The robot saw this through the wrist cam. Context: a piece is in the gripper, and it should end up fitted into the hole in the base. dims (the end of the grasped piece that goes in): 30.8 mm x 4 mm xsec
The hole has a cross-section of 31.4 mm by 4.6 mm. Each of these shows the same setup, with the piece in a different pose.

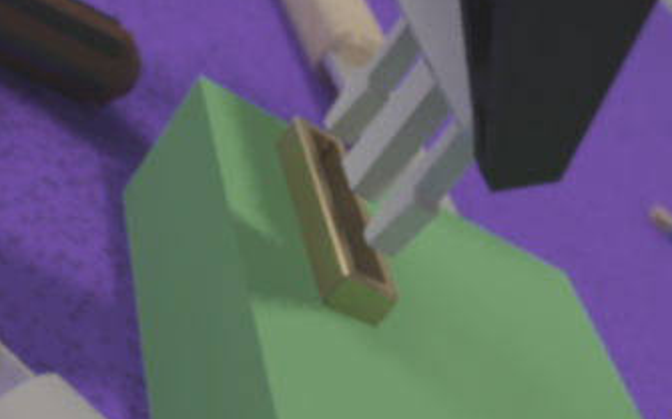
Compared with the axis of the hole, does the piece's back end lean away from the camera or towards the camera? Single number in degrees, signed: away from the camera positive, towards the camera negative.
0
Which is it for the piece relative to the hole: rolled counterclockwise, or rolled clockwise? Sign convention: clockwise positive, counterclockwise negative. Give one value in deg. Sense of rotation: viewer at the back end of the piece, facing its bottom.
0
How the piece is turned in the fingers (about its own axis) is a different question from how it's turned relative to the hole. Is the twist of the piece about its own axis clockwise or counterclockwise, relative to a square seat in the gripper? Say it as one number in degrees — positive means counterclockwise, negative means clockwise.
0

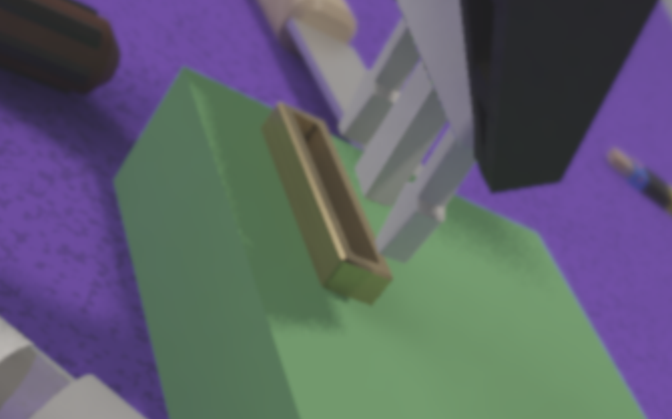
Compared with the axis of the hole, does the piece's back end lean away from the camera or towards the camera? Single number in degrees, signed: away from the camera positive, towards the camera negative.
-5
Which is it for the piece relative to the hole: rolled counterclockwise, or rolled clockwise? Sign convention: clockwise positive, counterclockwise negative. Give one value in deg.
5
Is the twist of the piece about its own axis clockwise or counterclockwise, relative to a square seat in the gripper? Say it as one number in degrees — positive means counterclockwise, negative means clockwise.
0

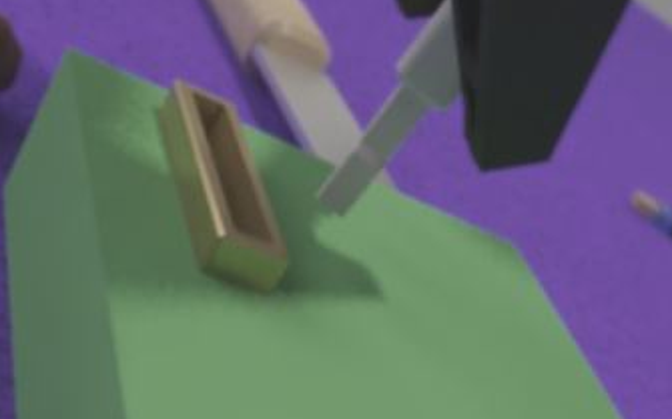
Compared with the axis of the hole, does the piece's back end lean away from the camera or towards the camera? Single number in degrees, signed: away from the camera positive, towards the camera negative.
-2
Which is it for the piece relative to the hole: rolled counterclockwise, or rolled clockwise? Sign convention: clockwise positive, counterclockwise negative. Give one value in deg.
28
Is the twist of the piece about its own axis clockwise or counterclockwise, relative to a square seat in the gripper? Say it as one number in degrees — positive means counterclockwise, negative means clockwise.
-28

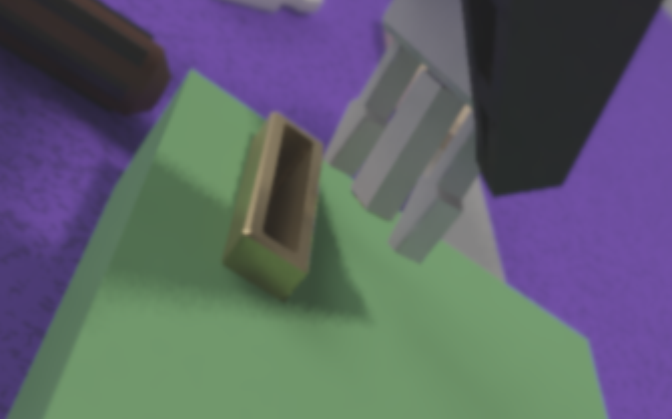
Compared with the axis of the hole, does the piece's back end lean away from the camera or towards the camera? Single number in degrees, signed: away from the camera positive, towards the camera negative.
10
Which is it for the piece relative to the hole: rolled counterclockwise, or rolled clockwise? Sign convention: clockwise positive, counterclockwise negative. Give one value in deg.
-16
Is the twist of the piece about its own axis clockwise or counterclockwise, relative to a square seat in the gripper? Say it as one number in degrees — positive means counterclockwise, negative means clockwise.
0

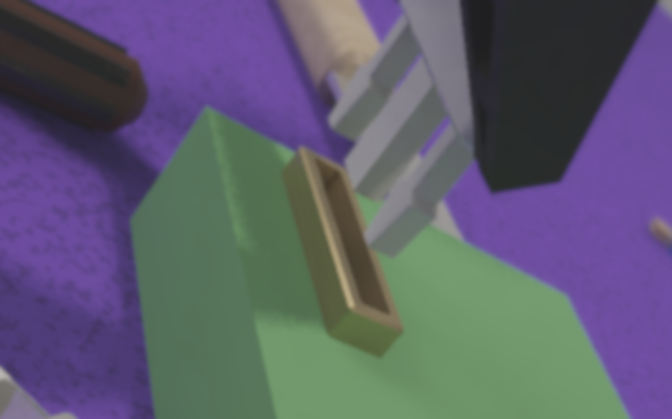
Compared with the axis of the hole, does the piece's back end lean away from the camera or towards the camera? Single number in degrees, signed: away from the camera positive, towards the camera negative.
-3
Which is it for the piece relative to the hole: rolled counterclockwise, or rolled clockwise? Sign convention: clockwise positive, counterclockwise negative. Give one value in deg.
0
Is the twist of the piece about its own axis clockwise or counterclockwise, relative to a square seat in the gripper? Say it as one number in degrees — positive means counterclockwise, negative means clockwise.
0

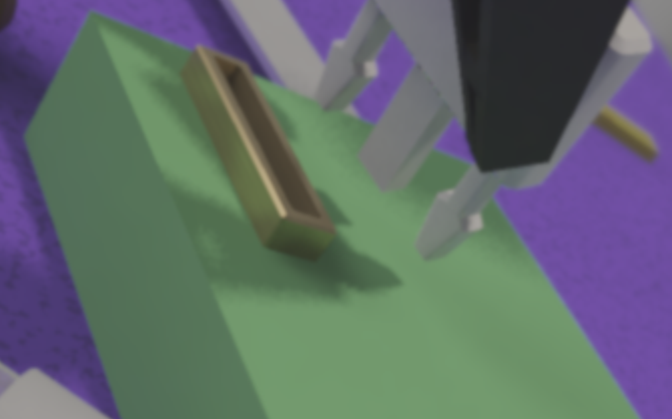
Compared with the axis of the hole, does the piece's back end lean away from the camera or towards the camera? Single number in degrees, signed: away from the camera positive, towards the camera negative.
-18
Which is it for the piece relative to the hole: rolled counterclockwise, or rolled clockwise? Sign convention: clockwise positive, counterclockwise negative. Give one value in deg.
-18
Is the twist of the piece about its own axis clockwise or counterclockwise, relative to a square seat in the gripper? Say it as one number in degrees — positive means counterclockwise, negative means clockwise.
28

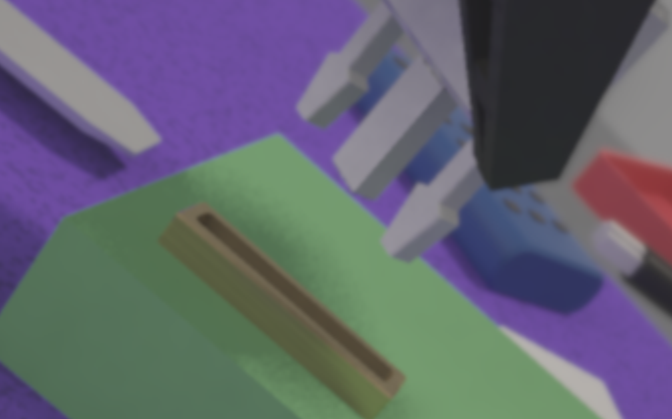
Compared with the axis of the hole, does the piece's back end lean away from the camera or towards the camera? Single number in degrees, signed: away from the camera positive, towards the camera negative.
0
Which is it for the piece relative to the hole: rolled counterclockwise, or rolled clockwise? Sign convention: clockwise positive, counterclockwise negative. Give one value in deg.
37
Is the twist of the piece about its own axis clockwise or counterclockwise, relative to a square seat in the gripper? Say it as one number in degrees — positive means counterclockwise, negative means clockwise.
17

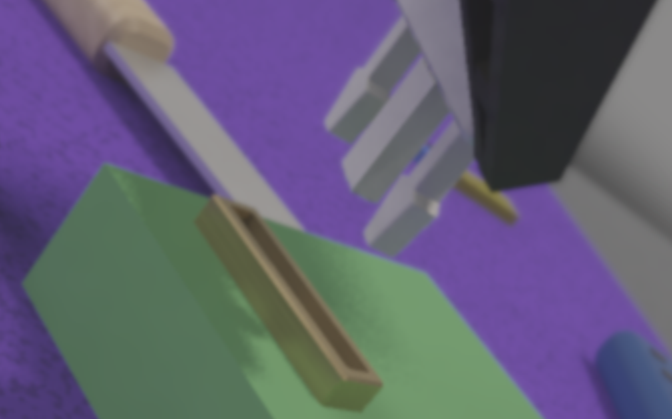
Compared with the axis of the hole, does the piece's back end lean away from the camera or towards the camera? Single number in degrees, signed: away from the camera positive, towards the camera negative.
-6
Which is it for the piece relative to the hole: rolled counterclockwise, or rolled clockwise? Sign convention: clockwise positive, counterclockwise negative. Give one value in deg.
20
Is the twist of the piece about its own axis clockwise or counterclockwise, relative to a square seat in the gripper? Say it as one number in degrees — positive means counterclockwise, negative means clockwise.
0
